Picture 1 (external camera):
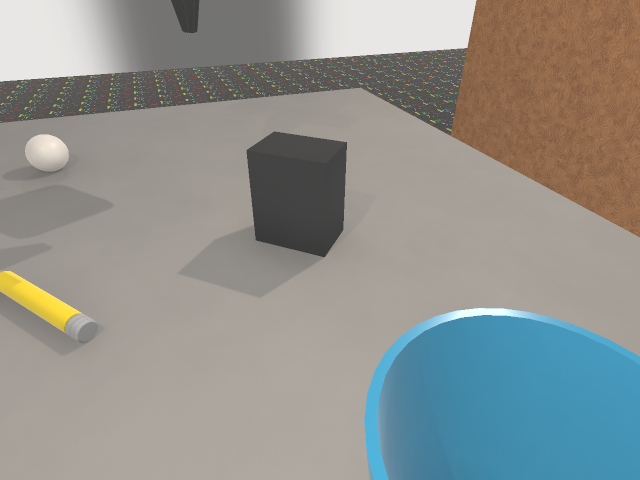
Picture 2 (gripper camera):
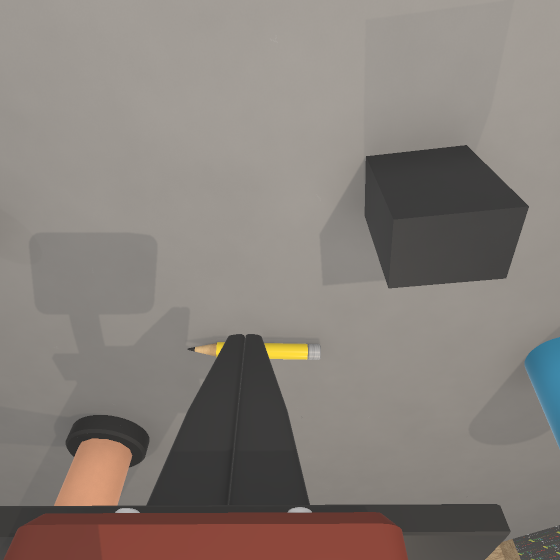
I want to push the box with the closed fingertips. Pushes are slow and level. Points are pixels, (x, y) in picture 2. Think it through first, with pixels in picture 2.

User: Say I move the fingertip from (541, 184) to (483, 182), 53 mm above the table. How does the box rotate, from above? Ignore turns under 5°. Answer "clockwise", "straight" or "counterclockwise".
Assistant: Center of mass: (430, 212)
Looking along the push, its line passes 25 mm right of the center of mass.
Pushing on the right turns it counterclockwise.
Answer: counterclockwise
